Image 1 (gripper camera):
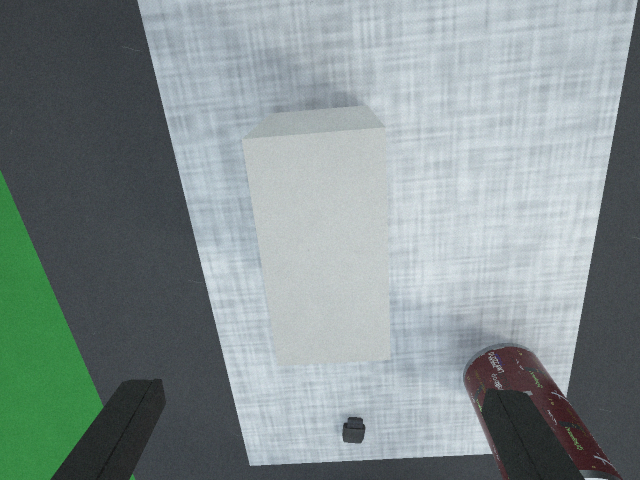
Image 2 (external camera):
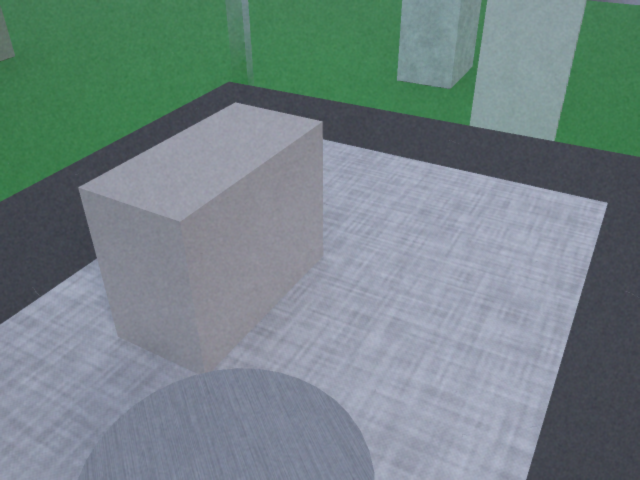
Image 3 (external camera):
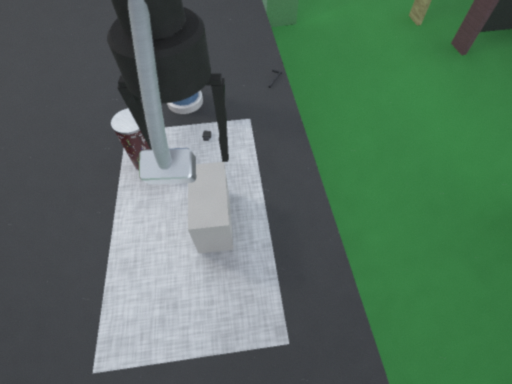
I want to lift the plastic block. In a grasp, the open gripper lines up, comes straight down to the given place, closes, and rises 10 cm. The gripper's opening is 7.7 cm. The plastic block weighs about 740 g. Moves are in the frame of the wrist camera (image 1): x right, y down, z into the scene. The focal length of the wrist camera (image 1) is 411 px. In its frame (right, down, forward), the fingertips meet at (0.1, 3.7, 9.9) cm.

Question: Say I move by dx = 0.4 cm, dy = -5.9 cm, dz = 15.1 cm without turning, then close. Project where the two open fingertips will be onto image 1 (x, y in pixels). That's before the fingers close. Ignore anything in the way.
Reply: (264, 203) and (390, 205)

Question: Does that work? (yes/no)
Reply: yes
